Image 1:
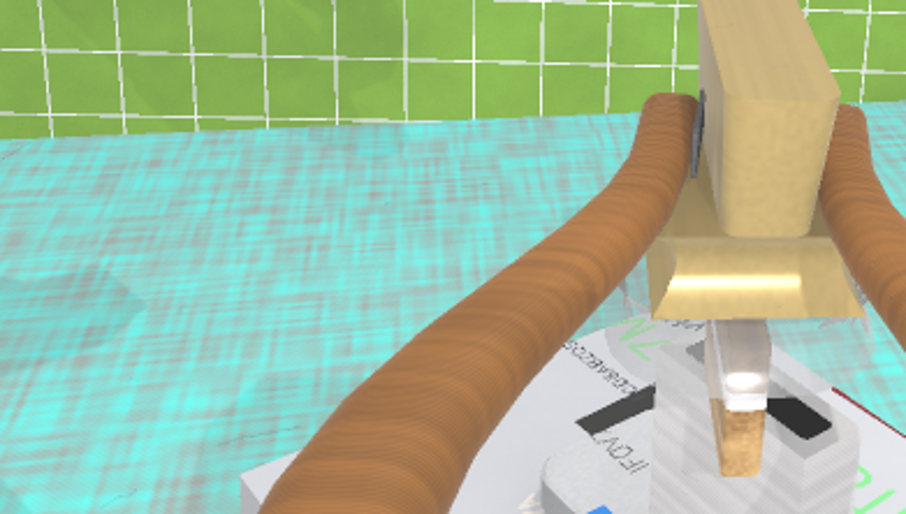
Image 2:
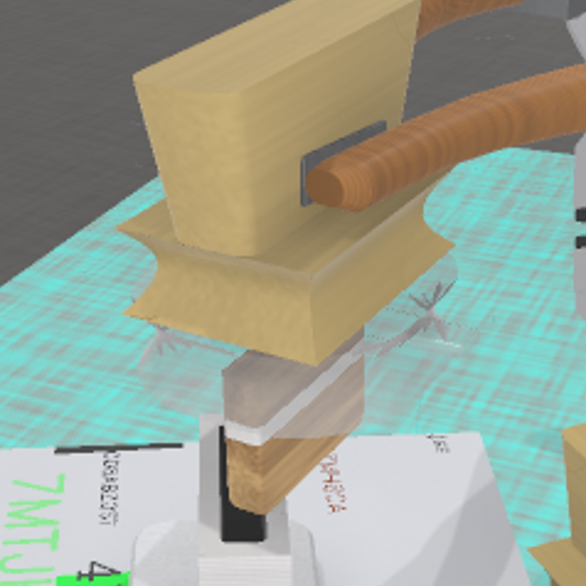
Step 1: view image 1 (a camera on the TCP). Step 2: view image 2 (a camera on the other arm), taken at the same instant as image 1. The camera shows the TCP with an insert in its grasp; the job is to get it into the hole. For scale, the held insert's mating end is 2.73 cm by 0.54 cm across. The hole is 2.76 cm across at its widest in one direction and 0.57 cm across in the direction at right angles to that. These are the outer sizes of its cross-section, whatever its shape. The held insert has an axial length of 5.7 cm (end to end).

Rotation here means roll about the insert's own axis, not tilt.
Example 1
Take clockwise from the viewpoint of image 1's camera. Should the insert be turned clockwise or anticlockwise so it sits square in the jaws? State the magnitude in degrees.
8 degrees clockwise
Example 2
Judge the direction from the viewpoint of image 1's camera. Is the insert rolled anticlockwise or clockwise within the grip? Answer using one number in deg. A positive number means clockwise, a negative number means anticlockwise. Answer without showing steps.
-8
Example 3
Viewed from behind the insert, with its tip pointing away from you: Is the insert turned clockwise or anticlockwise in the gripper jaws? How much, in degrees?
8 degrees anticlockwise
